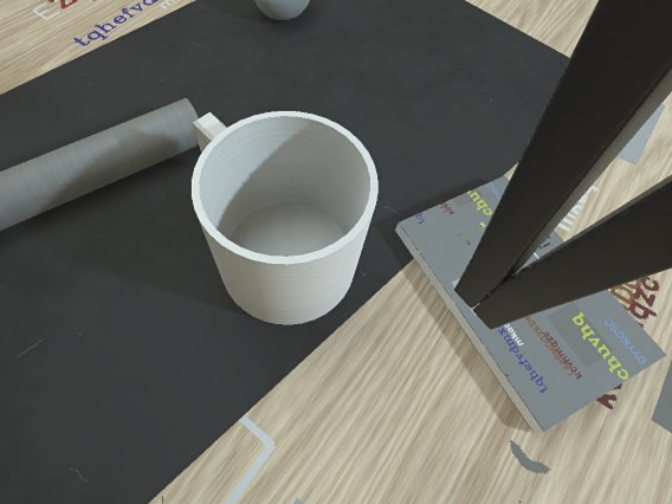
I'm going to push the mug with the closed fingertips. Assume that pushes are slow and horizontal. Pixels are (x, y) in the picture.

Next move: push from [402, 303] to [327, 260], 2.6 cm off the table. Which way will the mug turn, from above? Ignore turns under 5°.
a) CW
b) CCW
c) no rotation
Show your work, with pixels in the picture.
In the picture, it goes mostly left.
The center of mass is at [280, 225]. Projected to the push's height, it's at [280, 233].
The push's line passes through the center of mass.
Pushing left, through the center of mass, slides it with almost no turn.
Answer: c
